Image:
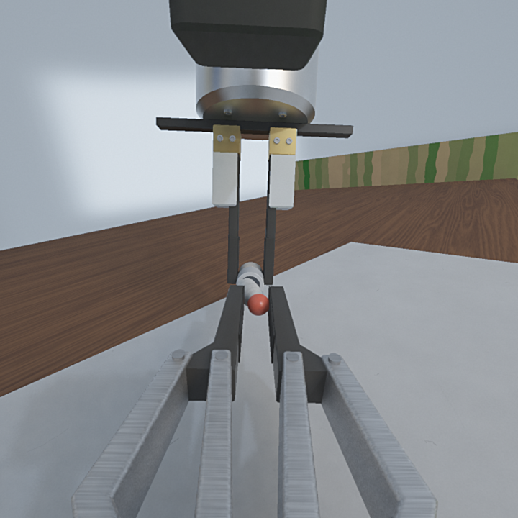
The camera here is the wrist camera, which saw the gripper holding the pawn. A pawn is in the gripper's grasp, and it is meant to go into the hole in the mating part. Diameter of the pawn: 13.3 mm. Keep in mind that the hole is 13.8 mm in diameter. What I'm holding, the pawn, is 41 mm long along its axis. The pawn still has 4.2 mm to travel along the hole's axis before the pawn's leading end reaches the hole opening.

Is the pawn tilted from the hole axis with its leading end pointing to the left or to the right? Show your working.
Leading end at (246, 287)
30 mm back along its center line: (256, 301)
If it were straight, that would be at (244, 308)
The difference has a component of 11.5 px to the right
At about 1.8 px/mm, that's 11.5 / 1.8 = 6.4 mm
Its back end leans asin(6.4 / 30) = 12° that way, so its leading end points to the left
So: Left

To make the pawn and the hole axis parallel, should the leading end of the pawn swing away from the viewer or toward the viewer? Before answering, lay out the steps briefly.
Leading end at (246, 287)
30 mm back along its center line: (256, 301)
If it were straight, that would be at (244, 308)
The difference has a component of 6.7 px toward the viewer
At about 1.64 px/mm, that's 6.7 / 1.64 = 4.1 mm
Its back end leans asin(4.1 / 30) = 8° that way, so its leading end points away from the viewer
So: Toward
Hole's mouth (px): (250, 285)
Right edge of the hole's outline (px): (260, 286)
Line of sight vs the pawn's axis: 19°
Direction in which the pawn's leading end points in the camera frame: [-0.23, -0.15, 0.96]
